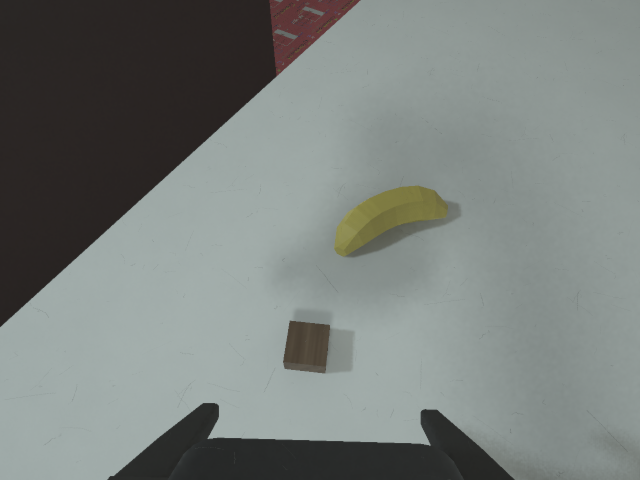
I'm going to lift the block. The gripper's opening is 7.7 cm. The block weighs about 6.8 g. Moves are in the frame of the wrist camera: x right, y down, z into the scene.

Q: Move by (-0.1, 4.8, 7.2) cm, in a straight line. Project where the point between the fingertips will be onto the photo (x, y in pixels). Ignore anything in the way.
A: (318, 445)

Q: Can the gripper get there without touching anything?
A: Yes.
